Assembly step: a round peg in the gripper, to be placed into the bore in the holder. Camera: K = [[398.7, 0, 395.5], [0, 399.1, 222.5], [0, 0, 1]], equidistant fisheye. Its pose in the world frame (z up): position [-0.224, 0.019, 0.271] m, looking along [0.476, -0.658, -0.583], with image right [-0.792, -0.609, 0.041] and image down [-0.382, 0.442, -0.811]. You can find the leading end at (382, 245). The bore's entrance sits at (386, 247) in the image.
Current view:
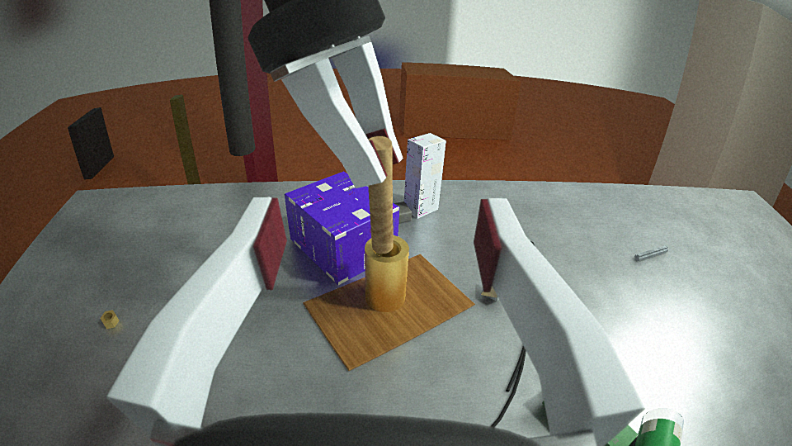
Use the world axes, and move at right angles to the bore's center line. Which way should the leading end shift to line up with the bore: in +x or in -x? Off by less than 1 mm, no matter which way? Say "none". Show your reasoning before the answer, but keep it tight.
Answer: Move right ≈ 3.6 mm, along [-0.79, -0.61, 0.00]
Move away from the camera ≈ 4.6 mm, along [0.61, -0.79, 0.00]
x: 3.6 × -0.79 + 4.6 × 0.61 = 0.0 mm
So: none
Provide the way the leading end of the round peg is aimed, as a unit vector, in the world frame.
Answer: [0.06, -0.14, -0.99]
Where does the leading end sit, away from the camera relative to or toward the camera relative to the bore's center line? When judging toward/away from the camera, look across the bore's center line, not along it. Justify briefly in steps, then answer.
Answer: Leading end at (382, 245), bore at (386, 247)
Gap along the axis ≈ 5.7 mm
Pushed straight in, it lands at (382, 251)
Its miss has a component of 3.6 px toward the camera
Scale that way ≈ 0.78 px/mm
Offset = 3.6 / 0.78 = 4.6 mm
So: Toward
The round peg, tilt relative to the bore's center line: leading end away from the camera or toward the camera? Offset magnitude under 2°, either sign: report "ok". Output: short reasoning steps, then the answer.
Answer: If it were straight, the round peg would be seen about 51° from end-on
It's seen about 43° from end-on
Its top leans 51 - 43 = 8° toward the camera, so its leading end points away from the camera
So: Away
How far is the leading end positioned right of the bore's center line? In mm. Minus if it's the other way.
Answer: -3.6
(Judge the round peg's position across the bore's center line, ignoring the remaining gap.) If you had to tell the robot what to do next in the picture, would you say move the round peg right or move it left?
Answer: I'd say move it right.
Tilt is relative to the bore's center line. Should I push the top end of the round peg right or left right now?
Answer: Right
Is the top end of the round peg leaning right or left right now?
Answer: Left
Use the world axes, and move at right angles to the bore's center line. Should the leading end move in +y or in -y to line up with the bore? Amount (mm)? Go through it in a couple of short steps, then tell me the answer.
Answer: Move right ≈ 3.6 mm, along [-0.79, -0.61, 0.00]
Move away from the camera ≈ 4.6 mm, along [0.61, -0.79, 0.00]
y: 3.6 × -0.61 + 4.6 × -0.79 = -5.8 mm
So: 5.8 mm -y
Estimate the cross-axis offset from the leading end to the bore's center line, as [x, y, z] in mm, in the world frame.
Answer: [0.0, -5.8, 0.0]
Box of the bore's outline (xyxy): [374, 240, 399, 255]
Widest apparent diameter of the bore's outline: 24 px
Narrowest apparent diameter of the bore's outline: 15 px
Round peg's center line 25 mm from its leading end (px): (381, 223)
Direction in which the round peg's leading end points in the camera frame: [0.00, 0.72, 0.70]
